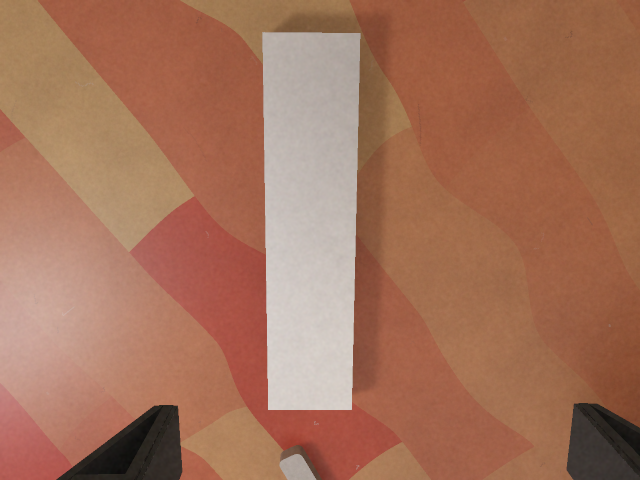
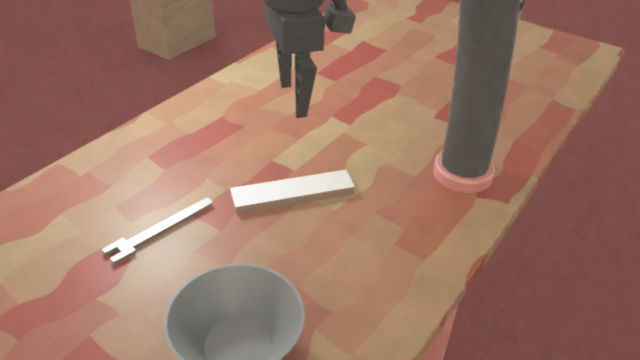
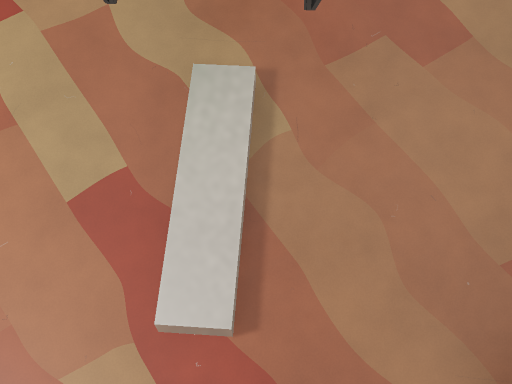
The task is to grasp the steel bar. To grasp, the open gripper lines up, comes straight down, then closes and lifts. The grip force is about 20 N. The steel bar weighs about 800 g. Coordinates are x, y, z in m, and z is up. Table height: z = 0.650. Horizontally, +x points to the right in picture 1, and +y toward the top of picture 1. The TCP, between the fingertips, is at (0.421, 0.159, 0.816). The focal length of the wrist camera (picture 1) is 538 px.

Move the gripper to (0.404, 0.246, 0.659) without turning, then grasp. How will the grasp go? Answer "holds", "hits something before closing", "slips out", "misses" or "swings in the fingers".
swings in the fingers
